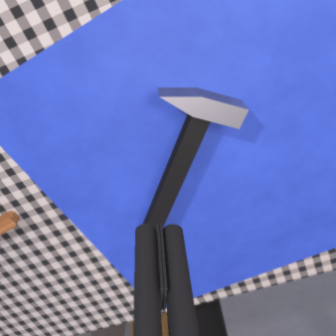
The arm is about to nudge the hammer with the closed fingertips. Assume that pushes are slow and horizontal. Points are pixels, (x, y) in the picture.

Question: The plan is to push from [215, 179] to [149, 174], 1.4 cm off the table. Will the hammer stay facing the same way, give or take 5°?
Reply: No.
